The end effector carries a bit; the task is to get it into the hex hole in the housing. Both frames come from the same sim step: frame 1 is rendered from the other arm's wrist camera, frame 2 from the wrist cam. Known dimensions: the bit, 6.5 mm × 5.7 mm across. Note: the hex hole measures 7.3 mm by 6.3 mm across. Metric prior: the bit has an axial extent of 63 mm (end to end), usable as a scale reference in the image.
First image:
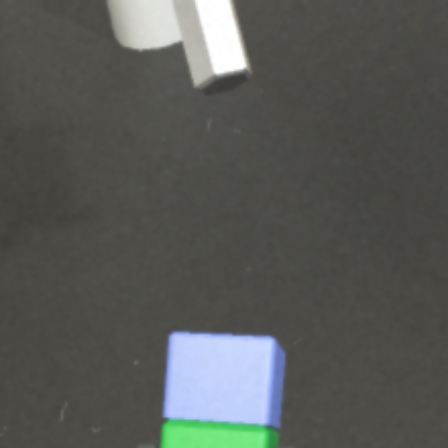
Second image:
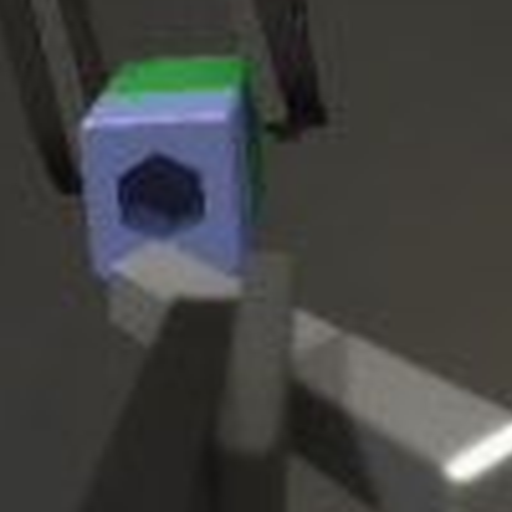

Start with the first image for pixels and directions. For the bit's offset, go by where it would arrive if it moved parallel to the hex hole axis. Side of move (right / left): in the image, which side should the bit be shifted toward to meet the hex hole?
Right
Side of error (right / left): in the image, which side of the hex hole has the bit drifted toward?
Left
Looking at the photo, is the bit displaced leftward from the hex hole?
Yes
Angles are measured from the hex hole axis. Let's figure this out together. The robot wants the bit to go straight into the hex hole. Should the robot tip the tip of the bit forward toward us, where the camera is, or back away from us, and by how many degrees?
Forward toward us, 4.2 degrees.
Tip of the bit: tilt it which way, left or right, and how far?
19.8° to the left
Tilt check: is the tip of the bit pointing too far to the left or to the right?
right
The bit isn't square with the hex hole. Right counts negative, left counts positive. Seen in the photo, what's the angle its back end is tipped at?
19.8°
